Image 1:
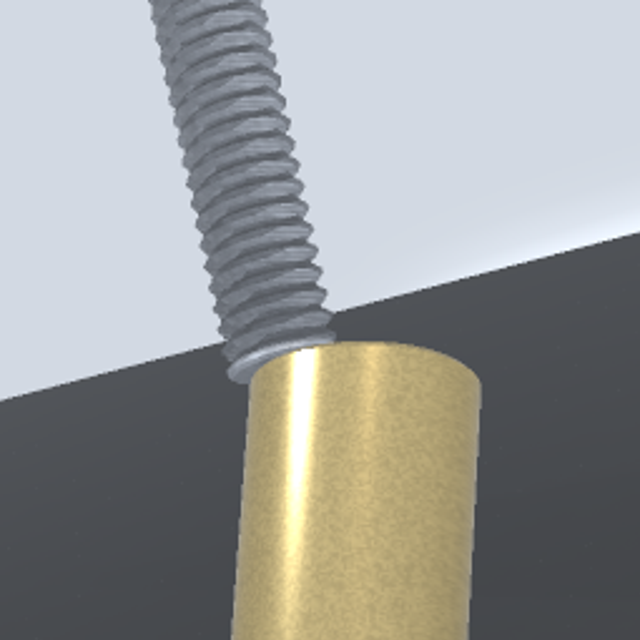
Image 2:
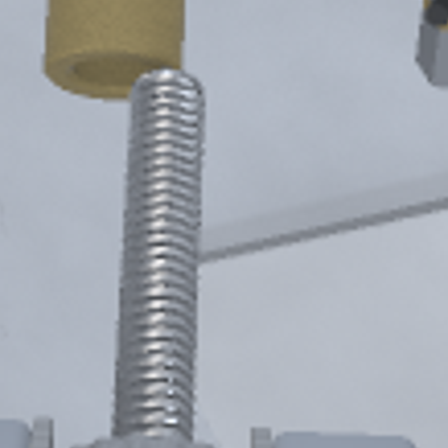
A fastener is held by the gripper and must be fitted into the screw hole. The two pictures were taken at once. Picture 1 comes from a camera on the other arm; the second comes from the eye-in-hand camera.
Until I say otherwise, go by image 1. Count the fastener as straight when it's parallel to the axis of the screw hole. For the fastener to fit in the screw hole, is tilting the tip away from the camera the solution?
No
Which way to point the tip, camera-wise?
Toward the camera.
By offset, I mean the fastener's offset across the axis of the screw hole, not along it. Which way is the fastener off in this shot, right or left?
It's off to the left.
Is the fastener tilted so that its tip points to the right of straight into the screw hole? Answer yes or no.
yes
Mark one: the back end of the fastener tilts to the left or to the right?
left
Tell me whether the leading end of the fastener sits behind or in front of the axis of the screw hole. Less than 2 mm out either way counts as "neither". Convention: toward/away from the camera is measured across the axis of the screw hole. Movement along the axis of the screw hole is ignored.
behind
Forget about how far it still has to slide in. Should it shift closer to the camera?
Yes
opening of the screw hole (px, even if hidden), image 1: [364, 383]
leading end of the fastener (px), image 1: [284, 367]
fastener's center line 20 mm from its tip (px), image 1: [224, 91]
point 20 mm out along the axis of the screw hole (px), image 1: [382, 102]
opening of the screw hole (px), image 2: [112, 76]
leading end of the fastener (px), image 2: [167, 90]
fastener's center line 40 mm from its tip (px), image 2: [153, 424]
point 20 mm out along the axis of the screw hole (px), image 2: [103, 256]
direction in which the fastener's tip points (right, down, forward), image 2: [0.04, -0.87, 0.49]
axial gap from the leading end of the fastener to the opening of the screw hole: 2.5 mm
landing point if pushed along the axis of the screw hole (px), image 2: [168, 67]
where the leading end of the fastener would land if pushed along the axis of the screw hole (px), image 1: [281, 401]
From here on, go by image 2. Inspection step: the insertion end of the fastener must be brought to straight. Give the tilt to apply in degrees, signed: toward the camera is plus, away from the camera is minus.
17°
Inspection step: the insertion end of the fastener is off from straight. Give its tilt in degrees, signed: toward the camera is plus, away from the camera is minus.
-17°
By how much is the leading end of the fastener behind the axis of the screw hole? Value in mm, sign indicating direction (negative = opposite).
-3.2
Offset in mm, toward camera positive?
3.2 mm
